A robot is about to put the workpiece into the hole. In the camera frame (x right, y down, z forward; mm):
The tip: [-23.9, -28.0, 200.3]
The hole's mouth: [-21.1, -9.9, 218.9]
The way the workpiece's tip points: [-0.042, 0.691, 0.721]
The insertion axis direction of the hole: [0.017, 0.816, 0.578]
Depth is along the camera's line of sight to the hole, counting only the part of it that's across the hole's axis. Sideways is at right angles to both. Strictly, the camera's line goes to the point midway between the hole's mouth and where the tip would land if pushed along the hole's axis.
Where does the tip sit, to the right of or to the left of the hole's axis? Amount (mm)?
left, 3.0 mm
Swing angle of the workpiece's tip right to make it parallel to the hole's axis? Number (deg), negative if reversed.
2
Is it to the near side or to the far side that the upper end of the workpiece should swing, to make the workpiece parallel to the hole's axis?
far side
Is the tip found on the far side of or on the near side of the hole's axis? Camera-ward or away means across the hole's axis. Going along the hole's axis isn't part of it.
near side
